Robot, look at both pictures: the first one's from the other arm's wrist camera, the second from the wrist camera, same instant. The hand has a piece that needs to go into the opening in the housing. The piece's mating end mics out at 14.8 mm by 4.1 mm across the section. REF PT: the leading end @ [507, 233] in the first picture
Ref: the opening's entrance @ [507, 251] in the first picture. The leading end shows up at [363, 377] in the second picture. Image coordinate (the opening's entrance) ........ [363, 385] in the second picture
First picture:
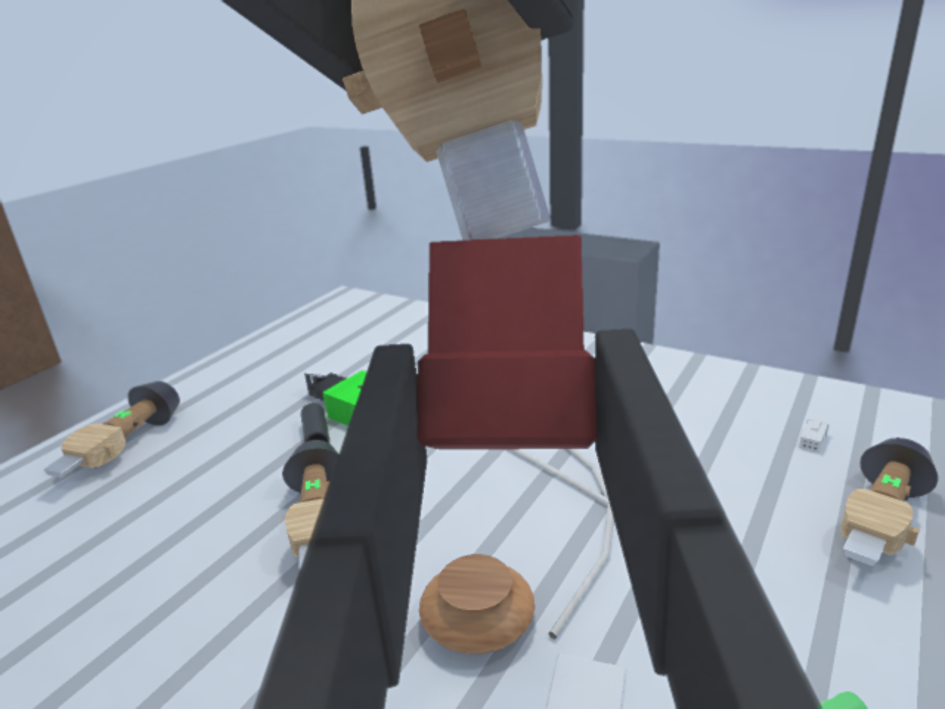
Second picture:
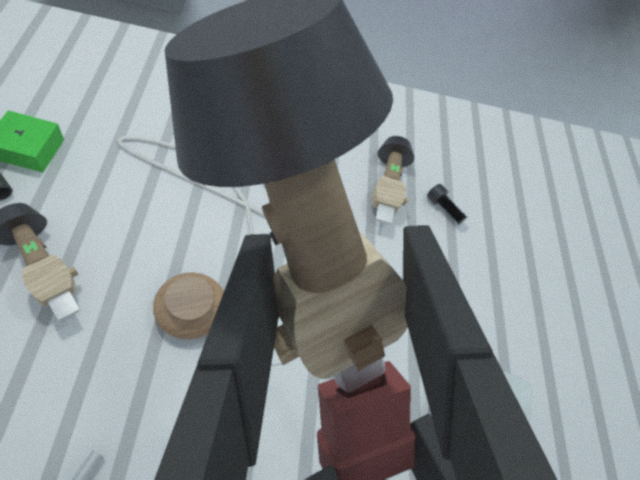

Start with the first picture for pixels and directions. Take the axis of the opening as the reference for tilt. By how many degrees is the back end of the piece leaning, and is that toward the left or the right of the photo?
16°, toward the left.

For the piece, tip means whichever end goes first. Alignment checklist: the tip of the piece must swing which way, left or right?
left

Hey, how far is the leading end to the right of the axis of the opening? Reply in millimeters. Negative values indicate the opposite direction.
0

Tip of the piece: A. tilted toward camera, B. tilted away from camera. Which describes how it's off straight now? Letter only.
B
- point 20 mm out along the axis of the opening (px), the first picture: [506, 136]
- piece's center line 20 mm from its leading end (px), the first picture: [471, 114]
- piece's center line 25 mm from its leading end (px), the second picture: [346, 323]
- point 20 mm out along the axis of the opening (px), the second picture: [361, 326]
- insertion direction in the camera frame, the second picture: [0.06, 0.90, 0.43]
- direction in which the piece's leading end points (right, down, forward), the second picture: [0.23, 0.72, 0.66]
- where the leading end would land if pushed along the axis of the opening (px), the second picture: [363, 386]
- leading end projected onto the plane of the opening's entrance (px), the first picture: [507, 251]
